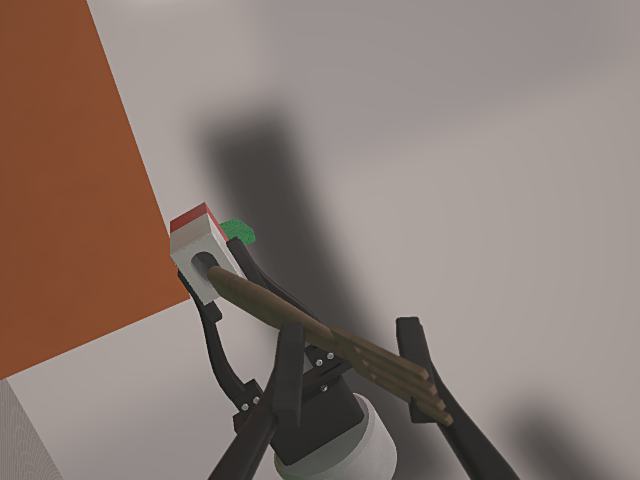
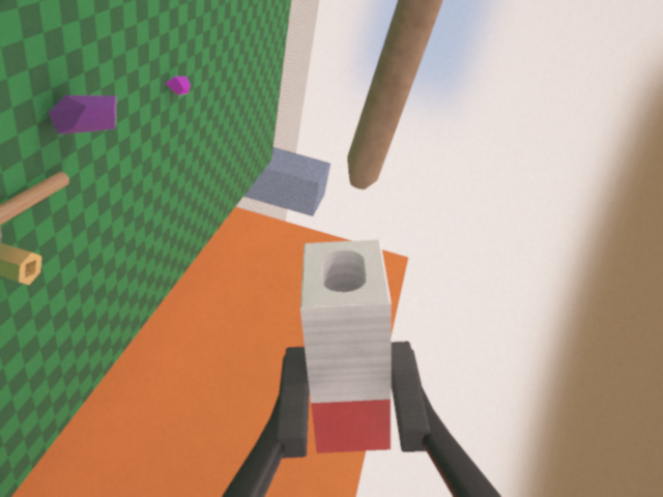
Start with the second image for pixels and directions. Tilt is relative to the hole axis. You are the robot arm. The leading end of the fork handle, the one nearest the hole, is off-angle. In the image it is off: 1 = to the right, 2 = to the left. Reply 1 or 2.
2
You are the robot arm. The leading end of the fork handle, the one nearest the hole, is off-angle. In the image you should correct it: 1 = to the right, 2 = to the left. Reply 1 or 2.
1
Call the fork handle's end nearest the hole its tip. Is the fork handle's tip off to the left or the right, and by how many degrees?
The left, 20°
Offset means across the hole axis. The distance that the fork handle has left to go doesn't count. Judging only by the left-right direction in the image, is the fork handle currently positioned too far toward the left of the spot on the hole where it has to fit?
No
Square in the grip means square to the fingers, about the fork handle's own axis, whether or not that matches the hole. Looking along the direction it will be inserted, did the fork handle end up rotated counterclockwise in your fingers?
Yes
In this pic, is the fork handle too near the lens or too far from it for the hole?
Too far
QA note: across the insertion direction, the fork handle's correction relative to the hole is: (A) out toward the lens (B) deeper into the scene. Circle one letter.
A
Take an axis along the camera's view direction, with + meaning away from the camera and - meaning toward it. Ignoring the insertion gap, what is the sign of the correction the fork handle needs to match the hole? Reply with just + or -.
-
